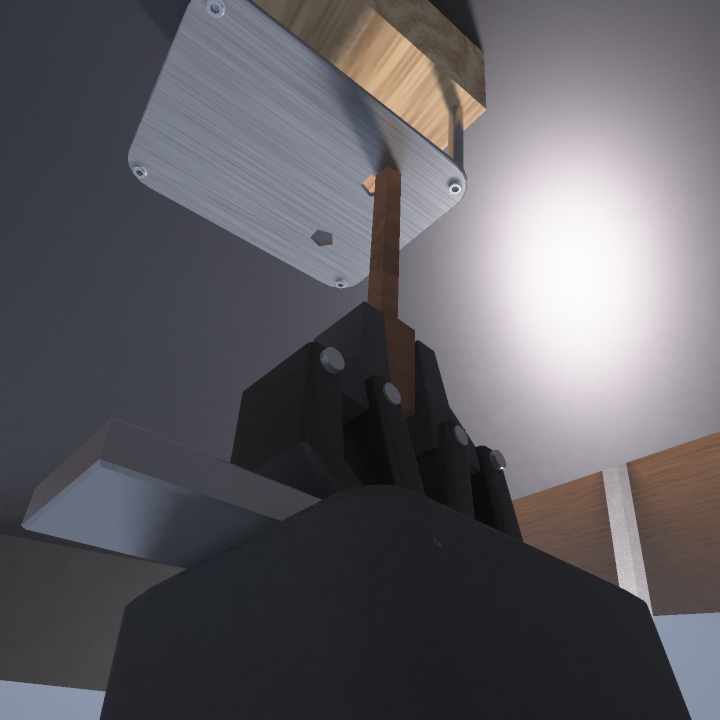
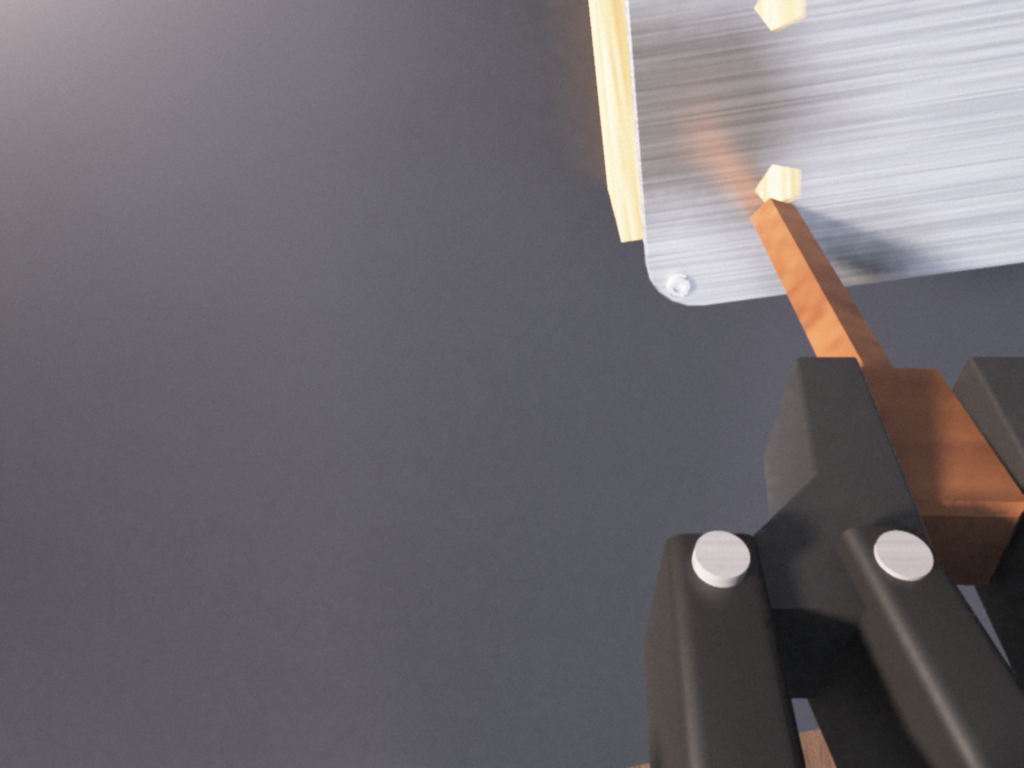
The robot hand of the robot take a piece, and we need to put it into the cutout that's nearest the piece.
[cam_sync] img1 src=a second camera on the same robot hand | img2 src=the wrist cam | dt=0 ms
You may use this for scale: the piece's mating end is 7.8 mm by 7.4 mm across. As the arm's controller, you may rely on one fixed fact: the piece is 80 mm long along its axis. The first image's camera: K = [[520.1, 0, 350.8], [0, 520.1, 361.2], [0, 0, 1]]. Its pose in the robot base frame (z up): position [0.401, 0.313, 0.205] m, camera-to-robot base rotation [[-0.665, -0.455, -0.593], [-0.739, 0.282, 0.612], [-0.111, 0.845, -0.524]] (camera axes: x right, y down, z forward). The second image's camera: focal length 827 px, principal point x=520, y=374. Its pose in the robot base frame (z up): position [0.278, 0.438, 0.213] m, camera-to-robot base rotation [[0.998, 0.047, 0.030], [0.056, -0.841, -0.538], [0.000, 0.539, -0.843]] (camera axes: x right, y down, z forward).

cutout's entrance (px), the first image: x=374, y=186
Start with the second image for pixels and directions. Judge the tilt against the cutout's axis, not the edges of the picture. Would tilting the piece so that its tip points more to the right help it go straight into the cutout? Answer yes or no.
no
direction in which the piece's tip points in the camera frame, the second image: [0.03, -0.56, 0.82]
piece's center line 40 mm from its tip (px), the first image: x=384, y=278
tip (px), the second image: x=773, y=218
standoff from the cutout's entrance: 0 mm
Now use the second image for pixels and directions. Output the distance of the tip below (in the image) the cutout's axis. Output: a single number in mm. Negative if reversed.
+6
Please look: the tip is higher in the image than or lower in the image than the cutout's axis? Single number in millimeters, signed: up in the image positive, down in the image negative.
-6
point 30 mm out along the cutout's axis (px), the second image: x=835, y=259
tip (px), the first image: x=388, y=177
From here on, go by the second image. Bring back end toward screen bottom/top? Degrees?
Toward screen top, 1.8°
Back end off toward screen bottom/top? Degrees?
Toward screen bottom, 1.8°
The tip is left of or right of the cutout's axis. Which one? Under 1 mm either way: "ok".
ok
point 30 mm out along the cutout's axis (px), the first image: x=365, y=257
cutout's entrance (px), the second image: x=779, y=186
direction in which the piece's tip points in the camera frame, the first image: [0.07, -0.85, 0.53]
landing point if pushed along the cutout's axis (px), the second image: x=773, y=217
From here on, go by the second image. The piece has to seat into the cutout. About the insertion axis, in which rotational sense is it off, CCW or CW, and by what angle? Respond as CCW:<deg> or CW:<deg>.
CW:8.6
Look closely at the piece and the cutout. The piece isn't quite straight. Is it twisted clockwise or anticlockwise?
clockwise
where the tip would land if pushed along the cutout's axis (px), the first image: x=388, y=177
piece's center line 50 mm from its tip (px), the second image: x=859, y=378
